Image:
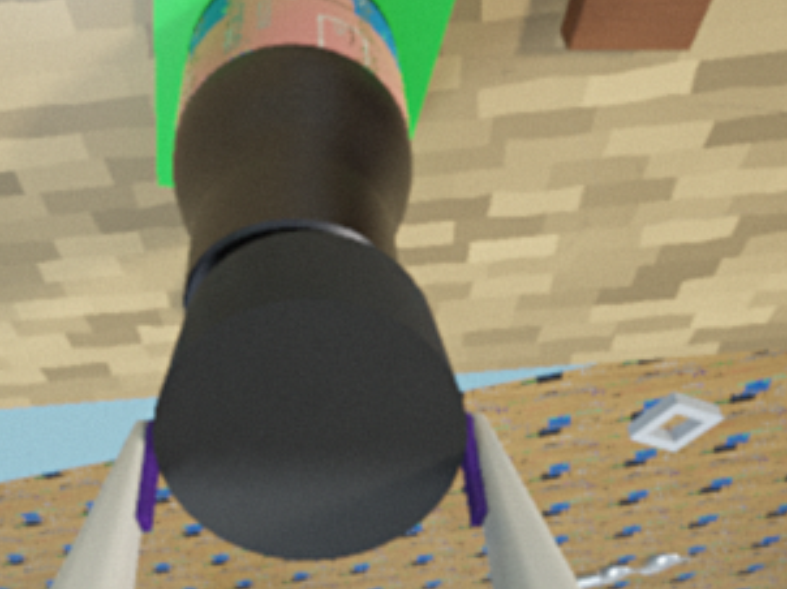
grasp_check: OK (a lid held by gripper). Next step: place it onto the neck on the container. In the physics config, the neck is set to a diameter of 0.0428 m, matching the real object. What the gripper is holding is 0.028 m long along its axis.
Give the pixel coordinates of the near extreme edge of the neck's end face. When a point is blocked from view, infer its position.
[290, 226]

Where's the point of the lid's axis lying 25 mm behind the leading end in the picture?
[309, 436]

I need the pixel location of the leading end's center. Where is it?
[308, 360]

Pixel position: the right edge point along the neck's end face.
[398, 314]

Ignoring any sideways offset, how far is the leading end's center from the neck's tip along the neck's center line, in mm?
12.6 mm

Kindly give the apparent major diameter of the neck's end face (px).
211 px

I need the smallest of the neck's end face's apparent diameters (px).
157 px

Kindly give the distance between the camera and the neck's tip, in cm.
13.9 cm

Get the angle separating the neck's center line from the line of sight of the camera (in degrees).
44.1°

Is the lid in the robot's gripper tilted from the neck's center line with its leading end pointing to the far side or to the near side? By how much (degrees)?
far side, 20.2°

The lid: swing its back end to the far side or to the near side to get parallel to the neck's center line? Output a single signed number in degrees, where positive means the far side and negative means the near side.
+20.2

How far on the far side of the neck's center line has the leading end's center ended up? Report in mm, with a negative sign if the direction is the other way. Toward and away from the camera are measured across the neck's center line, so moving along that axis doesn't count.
-0.9

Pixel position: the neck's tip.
[292, 315]

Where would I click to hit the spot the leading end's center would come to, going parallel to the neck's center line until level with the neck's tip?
[307, 311]

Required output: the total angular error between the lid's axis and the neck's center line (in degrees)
20.2°
